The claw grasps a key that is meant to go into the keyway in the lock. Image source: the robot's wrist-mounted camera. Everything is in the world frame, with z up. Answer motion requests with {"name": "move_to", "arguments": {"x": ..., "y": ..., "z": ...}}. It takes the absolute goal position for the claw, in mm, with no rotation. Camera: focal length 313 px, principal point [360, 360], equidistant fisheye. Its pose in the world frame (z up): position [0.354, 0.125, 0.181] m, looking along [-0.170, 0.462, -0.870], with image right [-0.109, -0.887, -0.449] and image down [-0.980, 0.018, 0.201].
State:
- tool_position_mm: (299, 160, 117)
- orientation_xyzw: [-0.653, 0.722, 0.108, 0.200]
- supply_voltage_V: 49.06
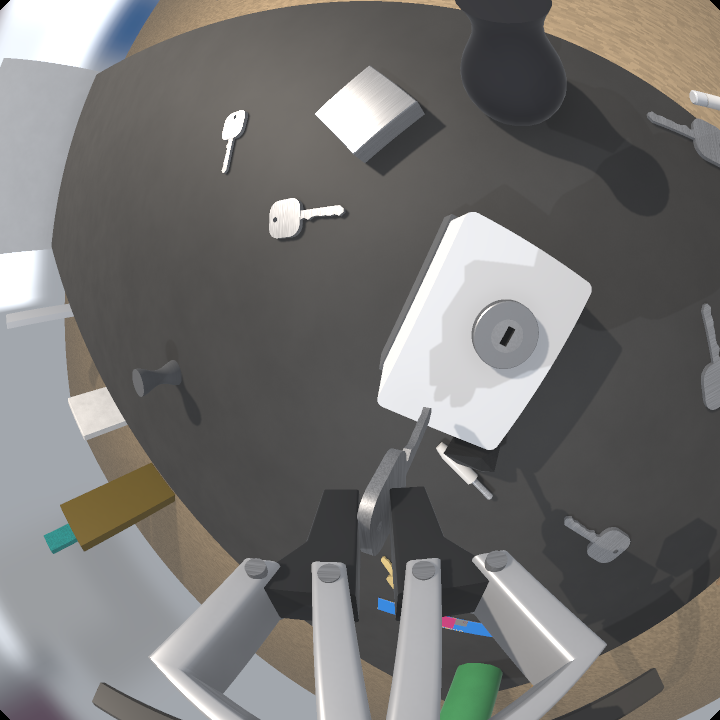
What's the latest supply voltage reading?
49.06 V
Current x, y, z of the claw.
(299, 160, 117)
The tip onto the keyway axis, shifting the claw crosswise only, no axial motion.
{"name": "move_to", "arguments": {"x": 325, "y": 128, "z": 112}}
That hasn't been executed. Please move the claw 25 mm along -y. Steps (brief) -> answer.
Now at (299, 160, 117)
Move by (0, -25, 0)
x: 299 + 0 = 299
y: 160 - 25 = 135
z: 117 + 0 = 117
Answer: {"name": "move_to", "arguments": {"x": 299, "y": 135, "z": 117}}
